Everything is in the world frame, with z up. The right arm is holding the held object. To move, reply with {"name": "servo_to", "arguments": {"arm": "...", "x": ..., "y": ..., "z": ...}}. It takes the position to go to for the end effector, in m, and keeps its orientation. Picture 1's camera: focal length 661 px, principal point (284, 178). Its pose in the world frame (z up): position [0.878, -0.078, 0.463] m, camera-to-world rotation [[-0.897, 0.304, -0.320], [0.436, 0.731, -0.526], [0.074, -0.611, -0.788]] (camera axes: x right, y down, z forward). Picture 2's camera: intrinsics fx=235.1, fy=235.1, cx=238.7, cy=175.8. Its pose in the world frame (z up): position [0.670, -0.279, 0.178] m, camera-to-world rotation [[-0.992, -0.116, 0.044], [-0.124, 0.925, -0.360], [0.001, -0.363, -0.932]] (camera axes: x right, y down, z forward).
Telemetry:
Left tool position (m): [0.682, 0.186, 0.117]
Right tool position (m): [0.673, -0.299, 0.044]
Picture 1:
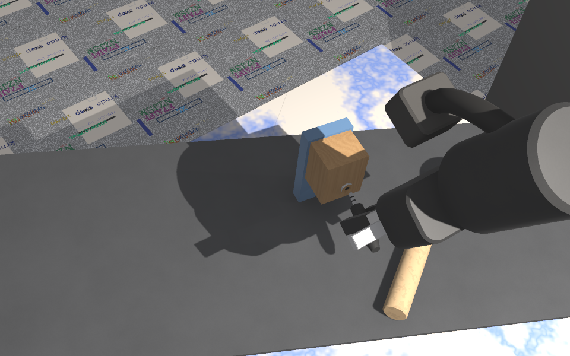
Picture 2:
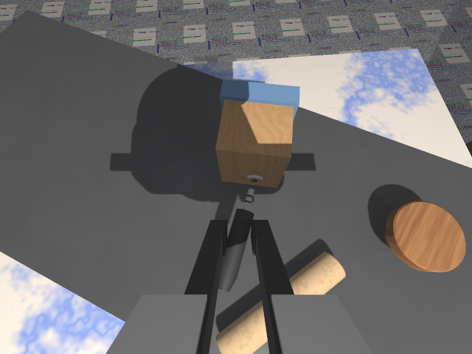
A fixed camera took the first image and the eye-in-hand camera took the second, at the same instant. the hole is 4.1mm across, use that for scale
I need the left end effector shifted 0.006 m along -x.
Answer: {"name": "servo_to", "arguments": {"arm": "left", "x": 0.676, "y": 0.186, "z": 0.117}}
